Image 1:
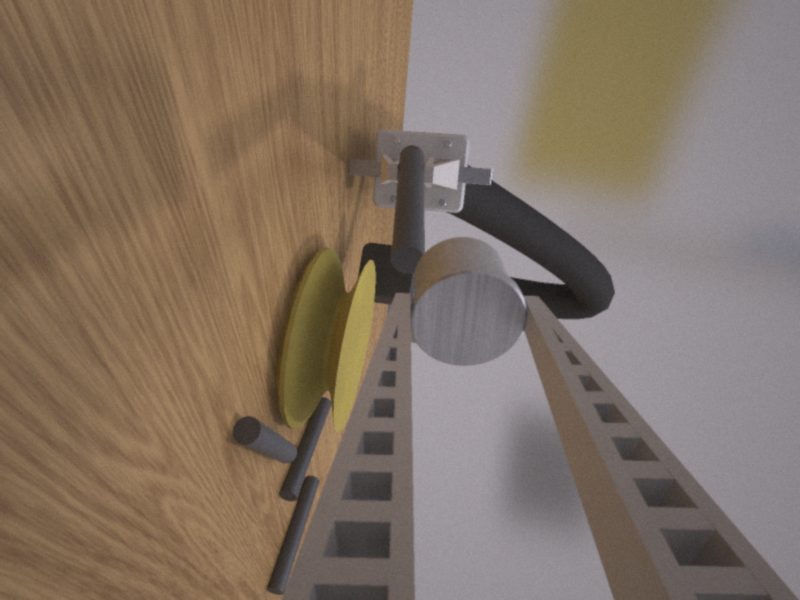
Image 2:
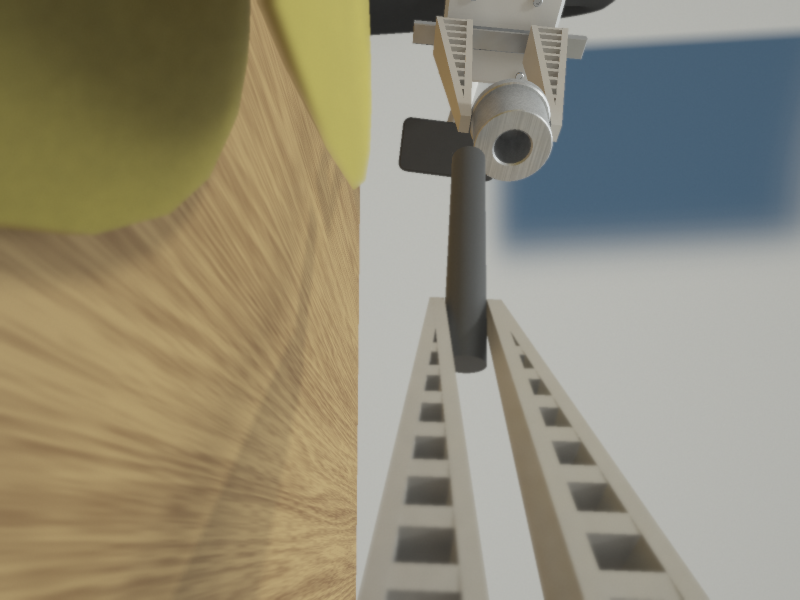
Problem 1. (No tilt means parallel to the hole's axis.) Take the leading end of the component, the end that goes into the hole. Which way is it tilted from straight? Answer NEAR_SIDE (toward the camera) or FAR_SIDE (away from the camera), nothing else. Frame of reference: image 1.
FAR_SIDE
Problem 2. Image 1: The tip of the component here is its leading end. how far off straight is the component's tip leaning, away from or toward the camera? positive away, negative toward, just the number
+10.5°
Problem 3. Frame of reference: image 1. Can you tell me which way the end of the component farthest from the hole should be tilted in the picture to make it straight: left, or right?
Left
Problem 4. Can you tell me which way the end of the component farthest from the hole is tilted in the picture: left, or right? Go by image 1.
Right
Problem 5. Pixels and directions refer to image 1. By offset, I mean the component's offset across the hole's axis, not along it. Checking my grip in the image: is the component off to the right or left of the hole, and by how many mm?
Left, 16.3 mm
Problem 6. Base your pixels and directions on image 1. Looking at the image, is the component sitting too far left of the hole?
Yes
